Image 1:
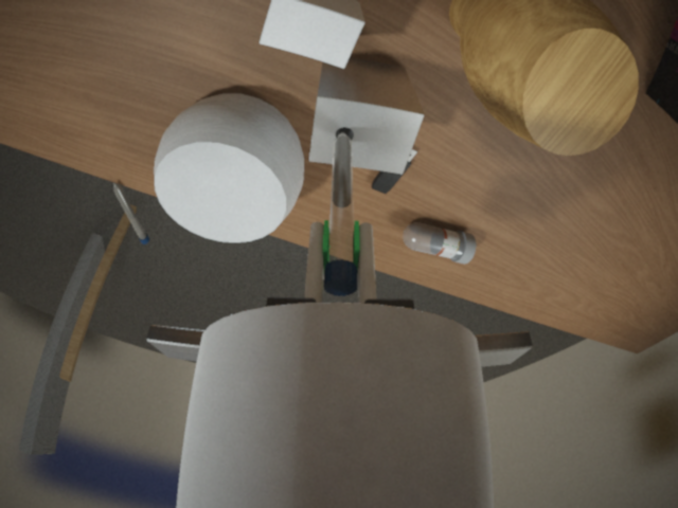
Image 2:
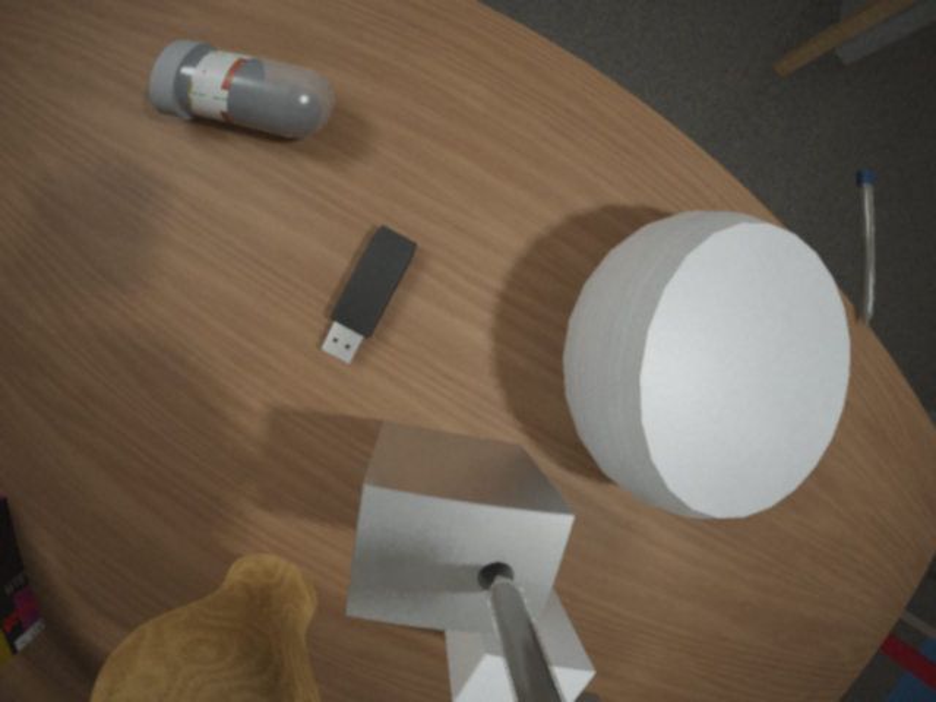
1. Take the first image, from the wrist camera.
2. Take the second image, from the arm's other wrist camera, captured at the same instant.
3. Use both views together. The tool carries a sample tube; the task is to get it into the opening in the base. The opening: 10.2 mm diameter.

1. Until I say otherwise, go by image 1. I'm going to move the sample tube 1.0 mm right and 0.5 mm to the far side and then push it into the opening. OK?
Yes. It's already straight, so go ahead.

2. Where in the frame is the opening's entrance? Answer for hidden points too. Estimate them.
(344, 135)

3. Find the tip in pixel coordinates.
(342, 134)

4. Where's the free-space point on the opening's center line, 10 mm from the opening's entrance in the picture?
(344, 145)

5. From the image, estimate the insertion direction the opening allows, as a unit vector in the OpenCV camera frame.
[0.02, -0.80, 0.60]

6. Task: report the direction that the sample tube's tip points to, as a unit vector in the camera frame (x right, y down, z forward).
[0.03, -0.80, 0.60]

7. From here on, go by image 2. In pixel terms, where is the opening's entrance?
(495, 577)

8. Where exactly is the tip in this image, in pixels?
(499, 578)

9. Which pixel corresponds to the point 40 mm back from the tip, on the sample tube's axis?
(532, 678)

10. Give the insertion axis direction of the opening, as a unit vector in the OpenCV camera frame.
[-0.09, -0.07, 0.99]

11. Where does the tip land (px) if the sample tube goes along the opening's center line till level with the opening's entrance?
(499, 578)

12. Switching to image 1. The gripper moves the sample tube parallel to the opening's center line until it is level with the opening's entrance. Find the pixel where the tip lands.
(342, 134)

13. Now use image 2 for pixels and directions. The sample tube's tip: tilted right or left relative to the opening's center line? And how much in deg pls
0 degrees
